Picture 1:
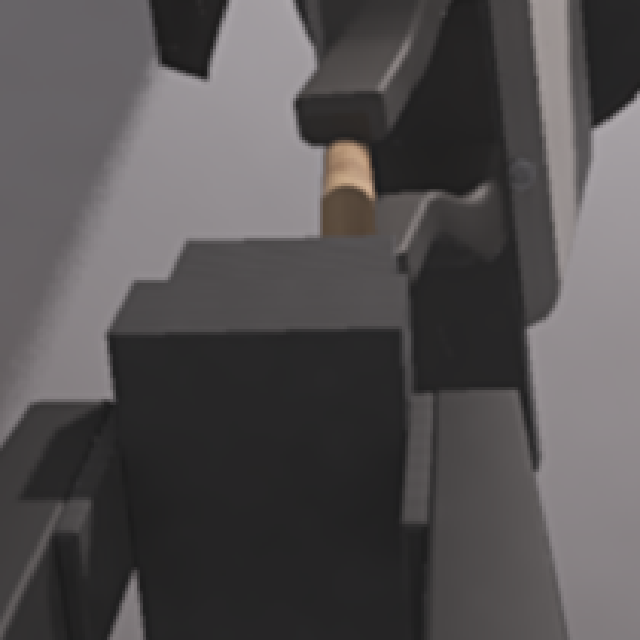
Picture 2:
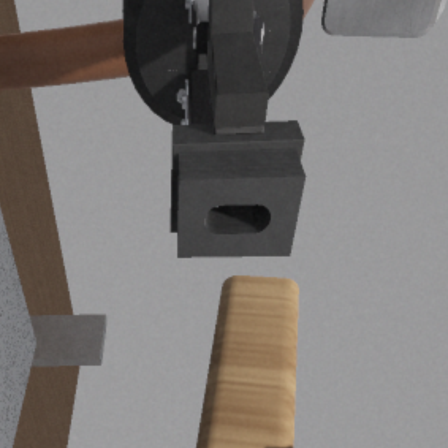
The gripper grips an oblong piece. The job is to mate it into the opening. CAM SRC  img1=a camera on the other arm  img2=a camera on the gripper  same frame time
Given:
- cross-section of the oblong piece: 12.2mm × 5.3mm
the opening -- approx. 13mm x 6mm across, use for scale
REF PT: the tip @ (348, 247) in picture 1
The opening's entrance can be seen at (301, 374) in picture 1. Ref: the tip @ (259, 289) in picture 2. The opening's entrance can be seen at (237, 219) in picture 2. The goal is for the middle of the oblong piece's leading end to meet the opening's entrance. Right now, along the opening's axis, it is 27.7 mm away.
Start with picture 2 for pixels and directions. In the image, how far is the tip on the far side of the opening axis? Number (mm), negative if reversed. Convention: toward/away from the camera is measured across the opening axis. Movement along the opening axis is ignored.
-2
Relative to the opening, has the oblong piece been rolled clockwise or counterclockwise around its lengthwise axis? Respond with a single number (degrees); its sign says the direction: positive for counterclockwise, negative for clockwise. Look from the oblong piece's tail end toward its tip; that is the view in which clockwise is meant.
1
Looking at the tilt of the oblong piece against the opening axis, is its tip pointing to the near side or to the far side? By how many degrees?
Near side, 2 degrees
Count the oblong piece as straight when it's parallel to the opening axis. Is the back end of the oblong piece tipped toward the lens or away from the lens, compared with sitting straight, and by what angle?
Away from the lens, 2°
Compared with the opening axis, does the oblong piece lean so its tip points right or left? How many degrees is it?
Right, 9 degrees
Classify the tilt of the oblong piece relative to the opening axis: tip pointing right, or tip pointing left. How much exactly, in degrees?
Right, 9 degrees
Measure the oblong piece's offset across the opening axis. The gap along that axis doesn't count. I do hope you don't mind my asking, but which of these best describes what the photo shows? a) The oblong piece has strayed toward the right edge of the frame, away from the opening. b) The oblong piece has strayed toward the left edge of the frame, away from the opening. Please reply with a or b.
a
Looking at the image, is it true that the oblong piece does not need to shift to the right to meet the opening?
Yes
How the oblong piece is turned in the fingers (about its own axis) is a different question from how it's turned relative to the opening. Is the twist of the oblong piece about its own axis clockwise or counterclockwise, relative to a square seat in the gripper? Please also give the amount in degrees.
Counterclockwise, 7 degrees
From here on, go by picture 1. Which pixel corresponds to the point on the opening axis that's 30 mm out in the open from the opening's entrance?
(329, 254)
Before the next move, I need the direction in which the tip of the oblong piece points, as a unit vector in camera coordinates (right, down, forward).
[0.09, 0.28, -0.96]
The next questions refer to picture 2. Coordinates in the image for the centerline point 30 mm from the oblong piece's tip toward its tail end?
(245, 434)
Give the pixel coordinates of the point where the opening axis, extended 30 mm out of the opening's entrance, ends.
(250, 309)
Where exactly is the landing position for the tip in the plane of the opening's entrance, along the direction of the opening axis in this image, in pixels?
(245, 209)
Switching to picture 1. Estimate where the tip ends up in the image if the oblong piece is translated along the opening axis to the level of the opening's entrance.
(326, 358)
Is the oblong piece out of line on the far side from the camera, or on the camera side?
On the camera side, 2 mm.
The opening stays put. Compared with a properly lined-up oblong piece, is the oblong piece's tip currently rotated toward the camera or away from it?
The tip is rotated 9° toward the camera.
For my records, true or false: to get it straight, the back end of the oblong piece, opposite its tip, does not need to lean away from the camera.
True
